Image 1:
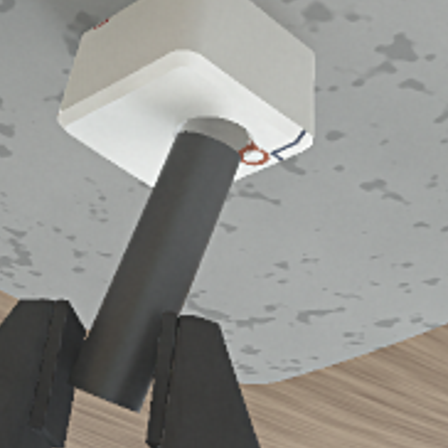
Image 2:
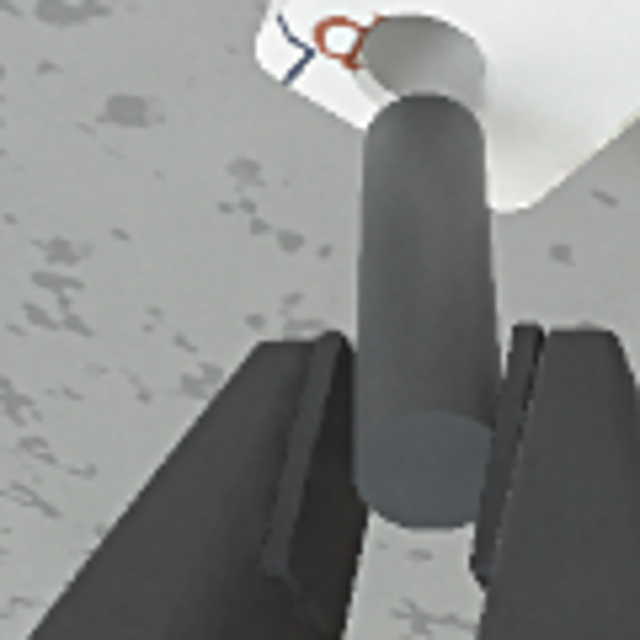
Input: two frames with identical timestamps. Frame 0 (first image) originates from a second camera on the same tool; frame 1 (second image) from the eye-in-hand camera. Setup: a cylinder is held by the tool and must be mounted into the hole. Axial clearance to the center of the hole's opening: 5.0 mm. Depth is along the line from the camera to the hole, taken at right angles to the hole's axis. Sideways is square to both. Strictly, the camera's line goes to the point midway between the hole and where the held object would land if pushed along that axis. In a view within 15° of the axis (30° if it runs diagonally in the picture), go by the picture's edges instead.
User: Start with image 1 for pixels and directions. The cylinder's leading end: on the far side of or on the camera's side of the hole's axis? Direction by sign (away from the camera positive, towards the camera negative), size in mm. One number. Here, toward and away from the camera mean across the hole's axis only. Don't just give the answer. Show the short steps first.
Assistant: Image 1: tip at (208, 147), hole at (214, 140)
Image 2: tip at (424, 147), hole at (420, 69)
Let g be the gap along the axis, d the offset away from image 1's camera, and s the offset to the right in image 1
s ≈ -0.7 mm
In image 1 it looks 1.3 mm out along the axis: 0.82 g + 0.58 d = 1.3
In image 2 it looks 6.7 mm out along the axis: 0.73 g - 0.65 d + 0.23 s = 6.7
Solving: g = 5.0 mm, d = -4.9 mm
Answer: -4.9

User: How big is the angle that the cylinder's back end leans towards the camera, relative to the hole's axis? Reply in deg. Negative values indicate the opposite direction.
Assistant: -16

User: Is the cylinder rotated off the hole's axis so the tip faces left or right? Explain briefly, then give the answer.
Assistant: Tip at (208, 147)
30 mm back along its center line: (139, 312)
If it were straight, that would be at (188, 310)
The difference has a component of 49.8 px left
At about 7.02 px/mm, that's 49.8 / 7.02 = 7.1 mm
Its back end leans asin(7.1 / 30) = 14° that way, so its tip points right
Answer: right
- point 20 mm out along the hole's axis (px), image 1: (201, 239)
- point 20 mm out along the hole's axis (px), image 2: (372, 236)
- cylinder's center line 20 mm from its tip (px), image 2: (426, 271)
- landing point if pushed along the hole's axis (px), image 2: (435, 107)
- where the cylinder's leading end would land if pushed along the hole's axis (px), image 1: (211, 123)
